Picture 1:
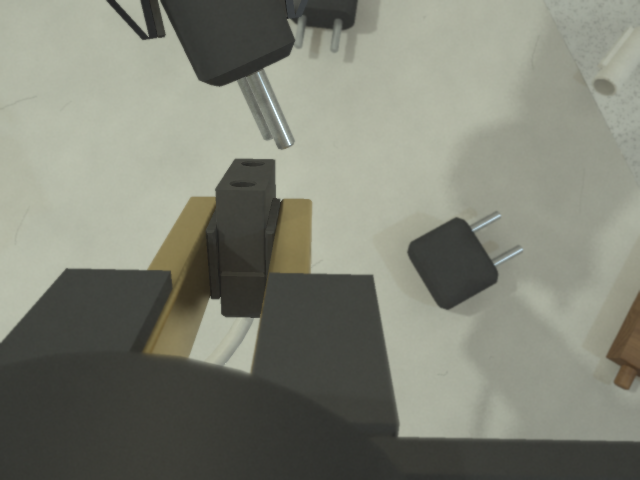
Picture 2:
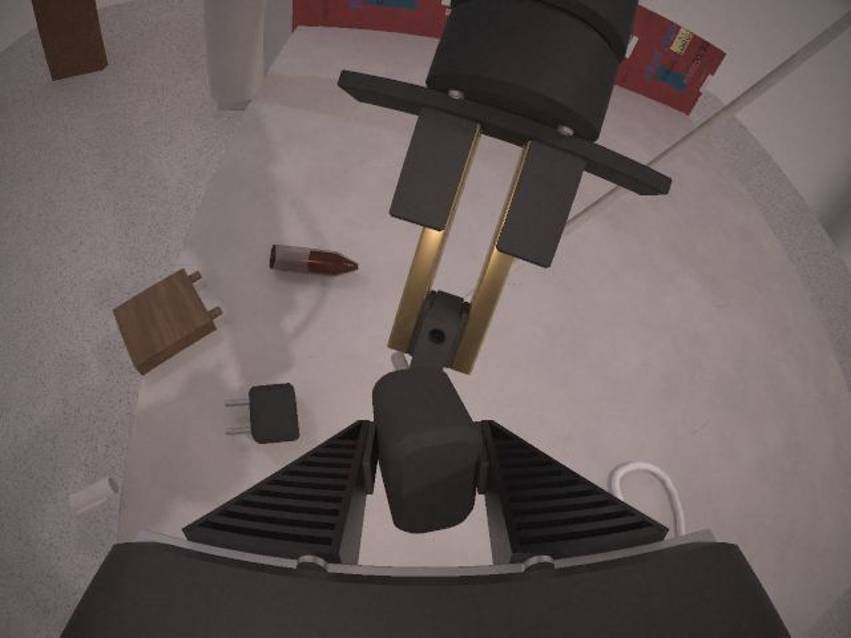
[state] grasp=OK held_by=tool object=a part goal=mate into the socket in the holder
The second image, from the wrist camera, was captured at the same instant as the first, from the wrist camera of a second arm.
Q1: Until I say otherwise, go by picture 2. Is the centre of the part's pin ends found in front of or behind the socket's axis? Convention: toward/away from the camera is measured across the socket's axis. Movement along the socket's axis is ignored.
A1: Behind
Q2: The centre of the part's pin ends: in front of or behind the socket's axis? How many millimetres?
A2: Behind, 7.3 mm
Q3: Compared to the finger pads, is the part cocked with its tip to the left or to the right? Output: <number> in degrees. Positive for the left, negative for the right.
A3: 14
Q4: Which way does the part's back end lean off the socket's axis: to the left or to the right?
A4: Right
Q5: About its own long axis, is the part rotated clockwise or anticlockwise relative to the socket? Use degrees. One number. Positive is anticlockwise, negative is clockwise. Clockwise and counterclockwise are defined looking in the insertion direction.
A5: 16
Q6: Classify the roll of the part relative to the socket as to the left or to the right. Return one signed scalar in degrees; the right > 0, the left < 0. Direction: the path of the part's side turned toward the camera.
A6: -16
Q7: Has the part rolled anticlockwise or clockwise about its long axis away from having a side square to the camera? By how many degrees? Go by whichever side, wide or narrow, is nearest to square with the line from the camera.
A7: Clockwise, 14°
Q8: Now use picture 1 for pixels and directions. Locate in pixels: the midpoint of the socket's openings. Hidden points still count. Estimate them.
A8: [248, 172]
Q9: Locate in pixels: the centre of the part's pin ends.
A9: [279, 141]
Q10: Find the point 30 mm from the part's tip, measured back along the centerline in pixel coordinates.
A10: [224, 20]
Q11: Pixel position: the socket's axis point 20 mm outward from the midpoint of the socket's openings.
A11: [246, 85]
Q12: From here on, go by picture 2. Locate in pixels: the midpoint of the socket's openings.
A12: [427, 362]
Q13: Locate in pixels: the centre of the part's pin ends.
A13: [398, 382]
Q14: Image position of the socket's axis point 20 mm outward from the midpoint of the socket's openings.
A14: [416, 394]
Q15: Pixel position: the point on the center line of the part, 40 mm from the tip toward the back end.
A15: [430, 472]
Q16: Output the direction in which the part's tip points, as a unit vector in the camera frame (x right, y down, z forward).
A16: [-0.25, -0.42, 0.87]
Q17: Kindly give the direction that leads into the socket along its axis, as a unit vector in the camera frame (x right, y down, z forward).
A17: [0.16, -0.35, 0.92]
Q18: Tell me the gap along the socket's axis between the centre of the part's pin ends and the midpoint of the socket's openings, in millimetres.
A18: 6.2 mm
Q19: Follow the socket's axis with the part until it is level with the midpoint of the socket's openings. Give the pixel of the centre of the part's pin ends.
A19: [402, 373]
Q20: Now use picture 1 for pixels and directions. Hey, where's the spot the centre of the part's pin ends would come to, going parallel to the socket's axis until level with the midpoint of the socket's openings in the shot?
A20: [279, 166]
